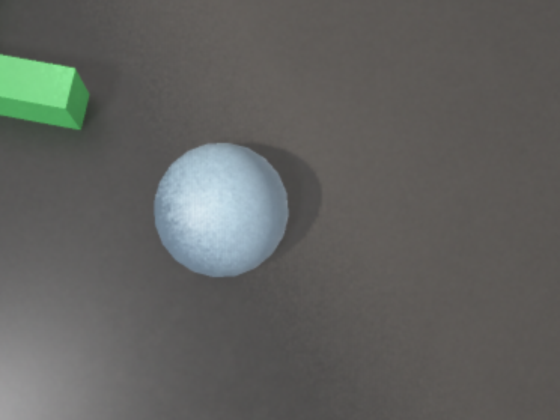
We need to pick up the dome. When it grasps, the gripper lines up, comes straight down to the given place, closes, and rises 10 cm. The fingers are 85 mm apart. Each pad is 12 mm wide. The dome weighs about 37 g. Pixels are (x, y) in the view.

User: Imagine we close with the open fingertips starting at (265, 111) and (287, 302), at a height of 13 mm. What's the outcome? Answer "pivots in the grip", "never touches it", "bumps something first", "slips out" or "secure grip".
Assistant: slips out
